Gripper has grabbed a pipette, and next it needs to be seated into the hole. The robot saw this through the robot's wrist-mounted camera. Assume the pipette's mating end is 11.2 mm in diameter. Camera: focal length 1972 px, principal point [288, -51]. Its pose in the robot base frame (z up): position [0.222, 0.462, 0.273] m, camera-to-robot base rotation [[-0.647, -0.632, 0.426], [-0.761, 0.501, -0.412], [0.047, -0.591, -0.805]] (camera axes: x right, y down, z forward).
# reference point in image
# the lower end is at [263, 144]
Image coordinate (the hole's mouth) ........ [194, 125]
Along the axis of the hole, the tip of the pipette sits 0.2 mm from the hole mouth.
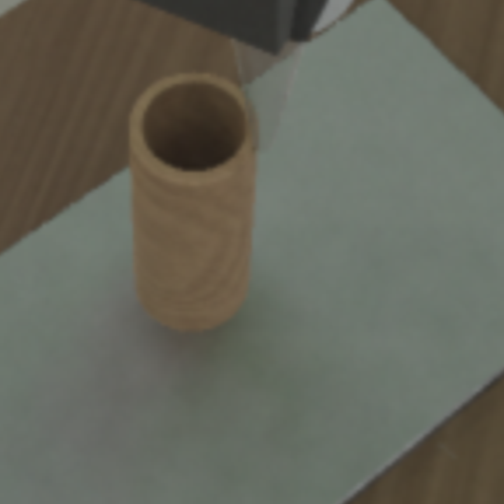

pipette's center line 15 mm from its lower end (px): [267, 78]
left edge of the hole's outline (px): [141, 123]
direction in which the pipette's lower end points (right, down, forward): [-0.04, 0.57, 0.82]
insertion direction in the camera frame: [-0.05, 0.59, 0.81]
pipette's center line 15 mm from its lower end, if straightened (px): [268, 75]
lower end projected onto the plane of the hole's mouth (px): [263, 145]

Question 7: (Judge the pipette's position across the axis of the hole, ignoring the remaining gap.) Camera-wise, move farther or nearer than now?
Farther

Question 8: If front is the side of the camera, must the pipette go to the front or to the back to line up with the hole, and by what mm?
To the back, 2 mm.

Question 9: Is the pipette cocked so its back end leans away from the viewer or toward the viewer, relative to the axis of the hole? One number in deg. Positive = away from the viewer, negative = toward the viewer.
-1

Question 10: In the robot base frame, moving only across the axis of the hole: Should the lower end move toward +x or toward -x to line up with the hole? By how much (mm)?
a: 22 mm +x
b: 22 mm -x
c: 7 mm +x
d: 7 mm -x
c

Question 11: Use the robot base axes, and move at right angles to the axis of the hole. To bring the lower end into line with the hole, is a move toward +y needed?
yes

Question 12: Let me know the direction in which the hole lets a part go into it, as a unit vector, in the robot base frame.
[0.00, 0.00, -1.00]

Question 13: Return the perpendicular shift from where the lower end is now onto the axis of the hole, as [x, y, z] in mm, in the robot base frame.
[7.2, 4.7, 0.0]
